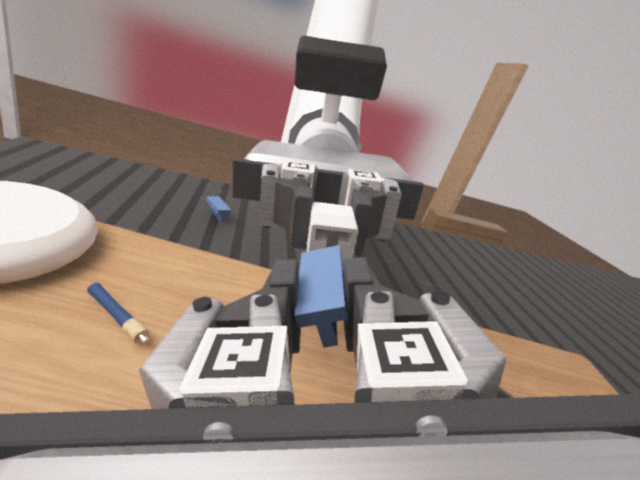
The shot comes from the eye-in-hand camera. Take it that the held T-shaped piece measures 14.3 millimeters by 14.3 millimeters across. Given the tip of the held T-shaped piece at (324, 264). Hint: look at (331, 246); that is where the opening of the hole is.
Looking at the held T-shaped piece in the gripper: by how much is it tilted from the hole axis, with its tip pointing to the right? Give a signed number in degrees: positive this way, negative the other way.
0.9

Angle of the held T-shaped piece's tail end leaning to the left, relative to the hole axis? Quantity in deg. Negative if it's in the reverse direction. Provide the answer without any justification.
0.9

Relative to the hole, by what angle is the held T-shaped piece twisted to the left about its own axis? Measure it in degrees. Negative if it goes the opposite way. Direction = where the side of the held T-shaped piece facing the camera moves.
20.9

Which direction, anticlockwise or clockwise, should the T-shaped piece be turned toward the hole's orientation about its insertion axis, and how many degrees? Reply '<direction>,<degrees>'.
clockwise,20.9

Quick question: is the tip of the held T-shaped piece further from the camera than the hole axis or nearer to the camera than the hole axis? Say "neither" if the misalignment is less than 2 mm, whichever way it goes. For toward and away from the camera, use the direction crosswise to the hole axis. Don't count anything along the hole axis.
neither

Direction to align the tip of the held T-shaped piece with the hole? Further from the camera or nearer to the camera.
Nearer

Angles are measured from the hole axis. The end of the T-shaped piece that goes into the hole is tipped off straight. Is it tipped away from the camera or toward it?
toward

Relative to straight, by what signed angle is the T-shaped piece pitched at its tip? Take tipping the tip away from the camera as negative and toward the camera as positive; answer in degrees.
+2.9°

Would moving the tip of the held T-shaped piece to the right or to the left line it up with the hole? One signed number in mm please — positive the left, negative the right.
-3
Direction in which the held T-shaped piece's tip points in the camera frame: [0.00, -0.49, 0.87]
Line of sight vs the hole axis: 27.4°
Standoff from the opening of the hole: 12 mm
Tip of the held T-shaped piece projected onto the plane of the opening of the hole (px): (324, 249)
